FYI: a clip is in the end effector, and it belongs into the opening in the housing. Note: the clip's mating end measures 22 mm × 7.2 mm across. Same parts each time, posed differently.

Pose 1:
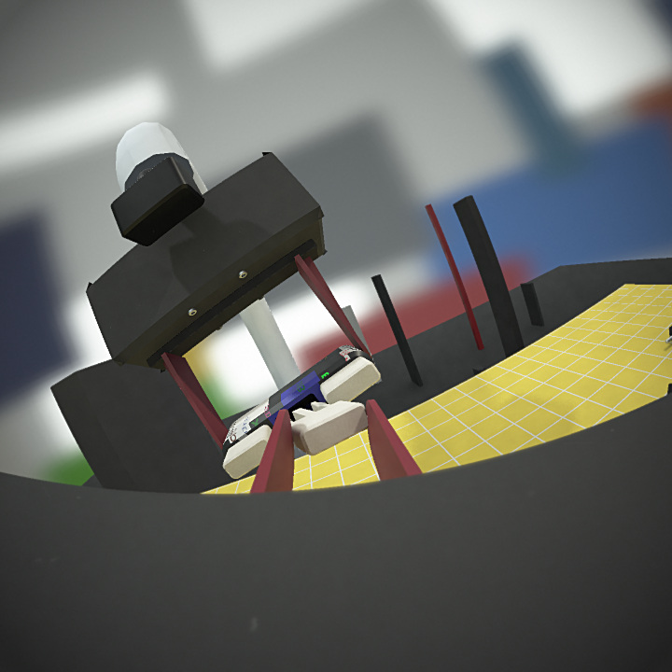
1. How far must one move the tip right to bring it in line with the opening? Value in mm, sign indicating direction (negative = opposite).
-0.1

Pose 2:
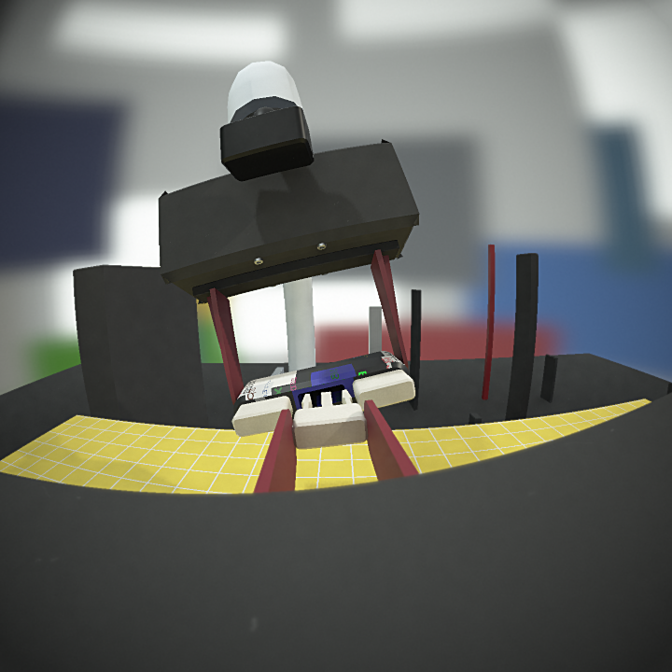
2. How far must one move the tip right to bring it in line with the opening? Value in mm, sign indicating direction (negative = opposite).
-2.0

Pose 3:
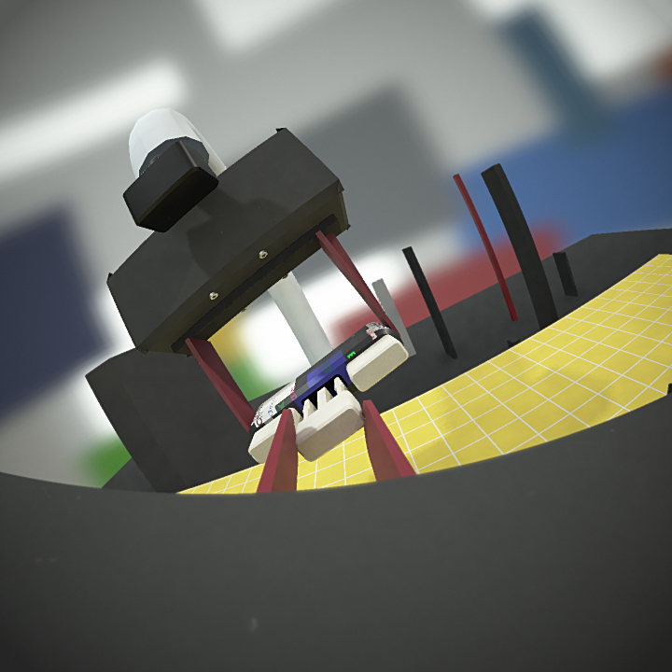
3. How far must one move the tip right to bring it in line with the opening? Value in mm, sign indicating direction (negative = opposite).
-0.5

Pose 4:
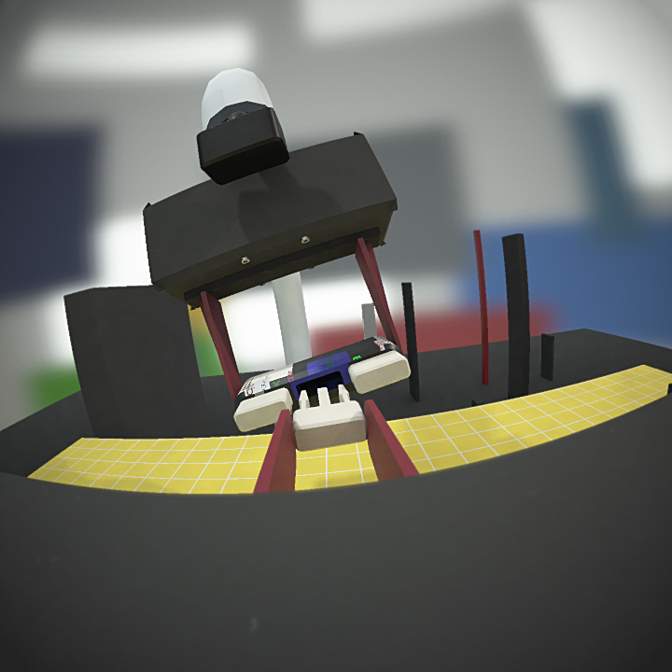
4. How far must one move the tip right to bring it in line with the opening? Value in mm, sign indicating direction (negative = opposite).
-0.7

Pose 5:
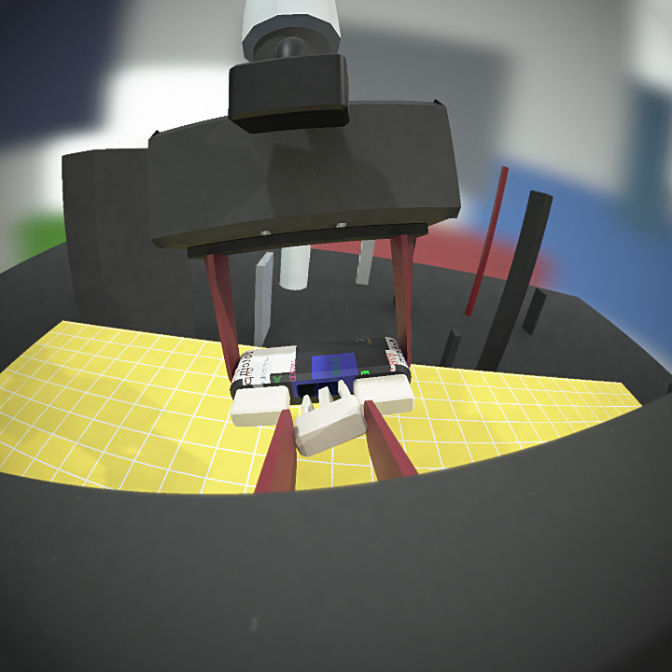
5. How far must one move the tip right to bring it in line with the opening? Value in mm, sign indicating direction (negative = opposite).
-2.2

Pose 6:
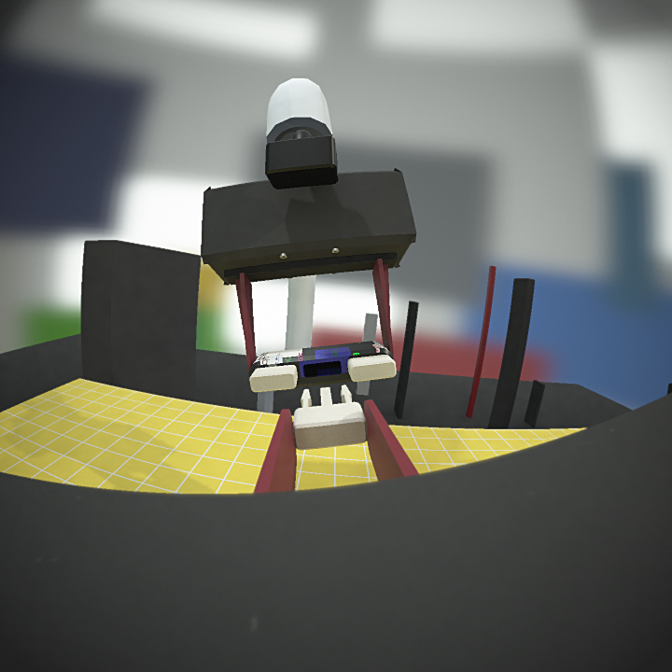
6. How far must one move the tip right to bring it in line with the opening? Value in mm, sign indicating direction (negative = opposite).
-0.3

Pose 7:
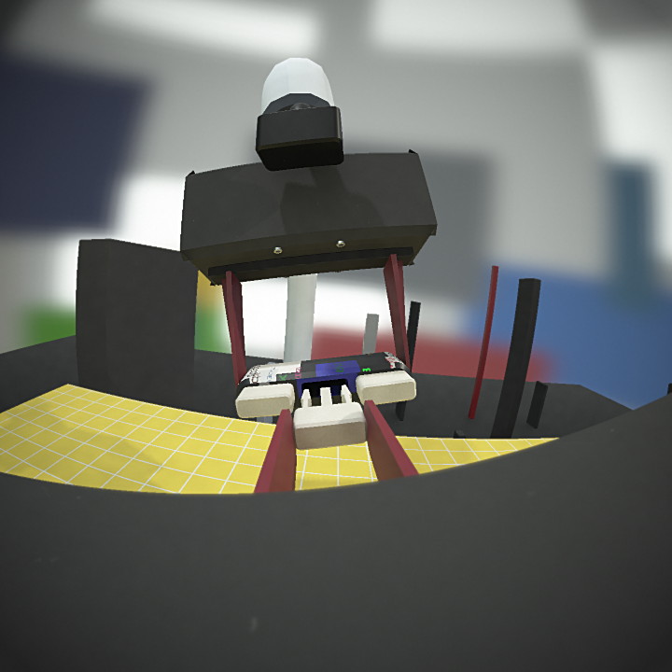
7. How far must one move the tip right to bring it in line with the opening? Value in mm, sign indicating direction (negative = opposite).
0.0

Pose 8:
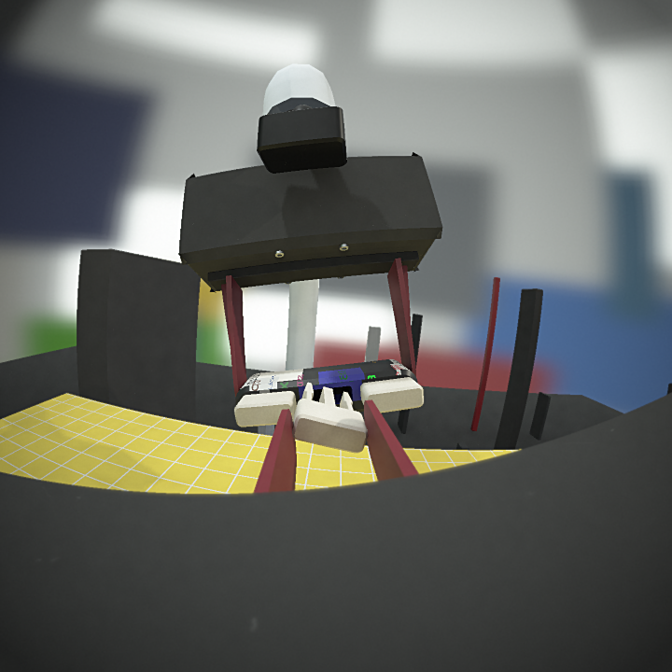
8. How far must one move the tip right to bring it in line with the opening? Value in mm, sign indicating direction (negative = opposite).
+1.0
